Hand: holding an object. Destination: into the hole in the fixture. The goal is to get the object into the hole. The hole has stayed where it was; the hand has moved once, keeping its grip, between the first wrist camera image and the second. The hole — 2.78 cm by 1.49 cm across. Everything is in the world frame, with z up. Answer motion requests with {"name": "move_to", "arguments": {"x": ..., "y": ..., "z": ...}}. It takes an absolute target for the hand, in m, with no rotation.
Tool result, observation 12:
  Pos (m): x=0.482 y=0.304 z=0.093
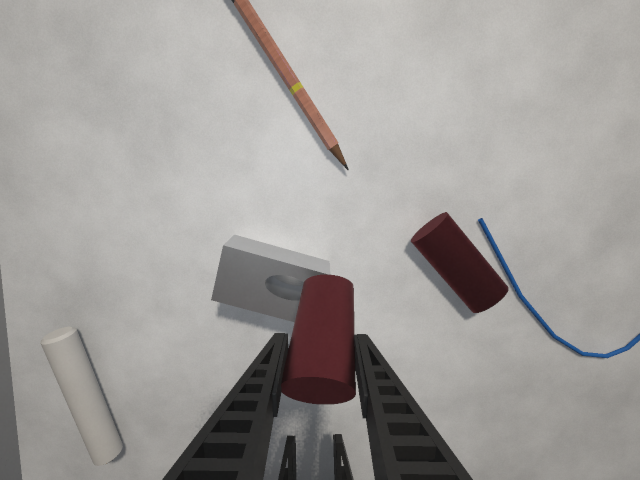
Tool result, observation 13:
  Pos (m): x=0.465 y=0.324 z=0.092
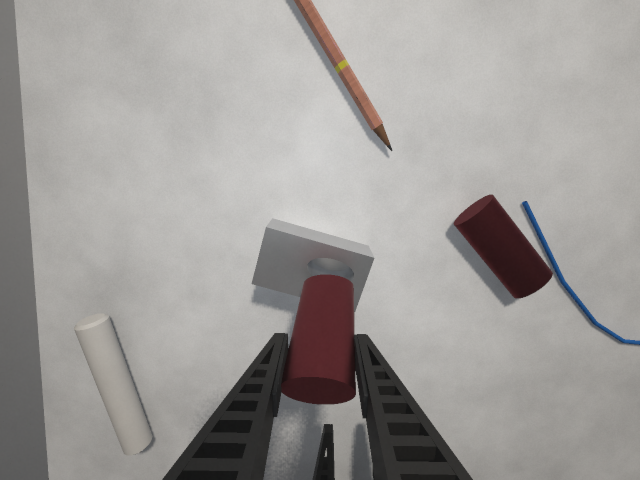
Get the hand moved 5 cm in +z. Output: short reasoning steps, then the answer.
Now at x=0.465 y=0.324 z=0.092
Move by x=0.000 y=0.000 z=0.050
x: 0.465 + 0.000 = 0.465
y: 0.324 + 0.000 = 0.324
z: 0.092 + 0.050 = 0.142
So: {"name": "move_to", "arguments": {"x": 0.465, "y": 0.324, "z": 0.142}}

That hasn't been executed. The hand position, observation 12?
x=0.482 y=0.304 z=0.093
